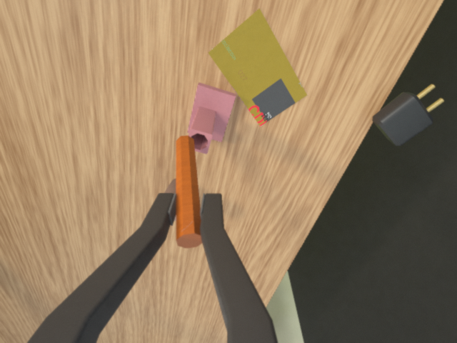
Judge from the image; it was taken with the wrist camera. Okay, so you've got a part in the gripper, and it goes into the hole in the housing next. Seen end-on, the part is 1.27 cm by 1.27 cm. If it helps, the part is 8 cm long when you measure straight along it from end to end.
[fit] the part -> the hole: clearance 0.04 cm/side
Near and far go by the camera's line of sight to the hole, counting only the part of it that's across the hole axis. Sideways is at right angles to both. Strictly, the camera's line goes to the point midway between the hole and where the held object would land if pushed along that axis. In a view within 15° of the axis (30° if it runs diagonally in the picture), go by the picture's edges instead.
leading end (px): (185, 142)
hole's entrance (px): (198, 141)
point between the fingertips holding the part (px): (190, 199)
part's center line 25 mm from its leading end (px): (186, 165)
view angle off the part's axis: 36 deg
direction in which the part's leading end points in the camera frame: [-0.16, -0.68, 0.71]
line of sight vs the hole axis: 27 deg
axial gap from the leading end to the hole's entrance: 9.3 mm
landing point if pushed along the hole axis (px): (187, 137)
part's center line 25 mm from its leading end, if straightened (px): (178, 159)
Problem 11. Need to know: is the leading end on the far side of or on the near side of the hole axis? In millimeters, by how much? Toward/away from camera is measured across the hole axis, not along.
0.3 mm to the near side
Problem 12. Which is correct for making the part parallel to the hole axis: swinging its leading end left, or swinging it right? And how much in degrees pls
13 deg right
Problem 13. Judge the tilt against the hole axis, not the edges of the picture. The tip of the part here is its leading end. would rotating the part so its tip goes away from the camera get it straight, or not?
yes
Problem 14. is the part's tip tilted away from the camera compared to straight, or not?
no
